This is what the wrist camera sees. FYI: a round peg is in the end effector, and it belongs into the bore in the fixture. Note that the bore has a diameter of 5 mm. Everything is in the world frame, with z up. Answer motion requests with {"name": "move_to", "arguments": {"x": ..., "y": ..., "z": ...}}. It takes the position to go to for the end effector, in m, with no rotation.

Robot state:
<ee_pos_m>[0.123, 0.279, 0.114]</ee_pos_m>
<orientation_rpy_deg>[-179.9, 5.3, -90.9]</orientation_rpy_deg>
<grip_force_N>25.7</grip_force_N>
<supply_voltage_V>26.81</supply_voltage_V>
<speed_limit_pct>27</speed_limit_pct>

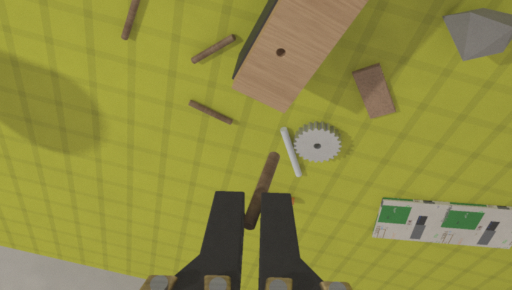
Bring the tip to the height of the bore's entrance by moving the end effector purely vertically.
{"name": "move_to", "arguments": {"x": 0.123, "y": 0.279, "z": 0.039}}
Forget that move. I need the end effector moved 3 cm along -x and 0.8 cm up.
{"name": "move_to", "arguments": {"x": 0.093, "y": 0.279, "z": 0.122}}
